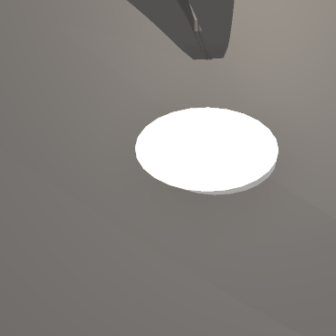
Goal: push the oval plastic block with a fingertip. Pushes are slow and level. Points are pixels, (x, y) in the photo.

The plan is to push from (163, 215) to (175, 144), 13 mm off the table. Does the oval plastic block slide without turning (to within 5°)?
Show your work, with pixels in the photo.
In the photo, it goes mostly up.
The center of mass is at (211, 154).
The push's line passes left of the center of mass.
Pushing up, left of the center of mass, turns it clockwise.
Answer: No
